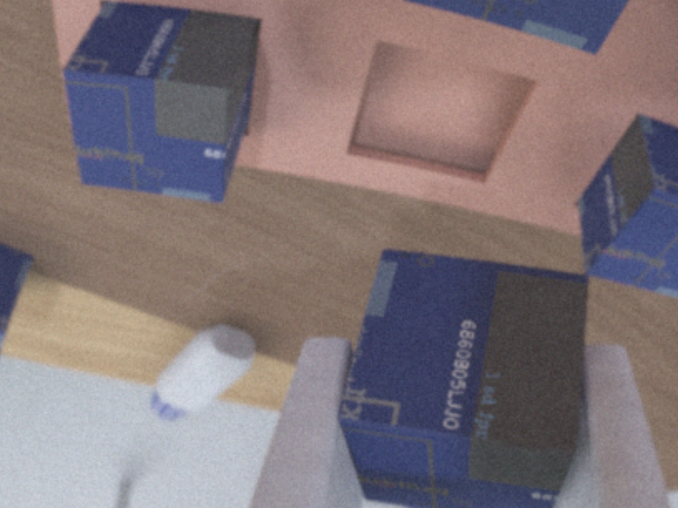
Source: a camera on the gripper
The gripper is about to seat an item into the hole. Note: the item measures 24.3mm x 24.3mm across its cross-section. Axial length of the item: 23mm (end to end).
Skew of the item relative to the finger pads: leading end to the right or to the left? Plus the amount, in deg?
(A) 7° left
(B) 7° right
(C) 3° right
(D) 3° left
B
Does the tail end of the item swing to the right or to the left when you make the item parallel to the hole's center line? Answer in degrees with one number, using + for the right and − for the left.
8
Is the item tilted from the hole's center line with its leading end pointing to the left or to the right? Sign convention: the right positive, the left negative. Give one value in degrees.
8
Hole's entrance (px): [436, 117]
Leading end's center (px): [482, 318]
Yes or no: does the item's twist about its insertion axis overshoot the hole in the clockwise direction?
No
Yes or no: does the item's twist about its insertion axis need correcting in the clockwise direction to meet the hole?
Yes
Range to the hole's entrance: 11.8 cm
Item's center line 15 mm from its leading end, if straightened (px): [480, 423]
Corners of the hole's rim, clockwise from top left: [377, 40], [539, 81], [485, 183], [345, 153]
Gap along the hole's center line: 39.5 mm
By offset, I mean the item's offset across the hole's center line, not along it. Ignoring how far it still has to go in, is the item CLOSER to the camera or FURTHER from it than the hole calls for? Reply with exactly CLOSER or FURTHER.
CLOSER
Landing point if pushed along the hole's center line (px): [483, 116]
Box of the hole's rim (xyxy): [345, 40, 539, 183]
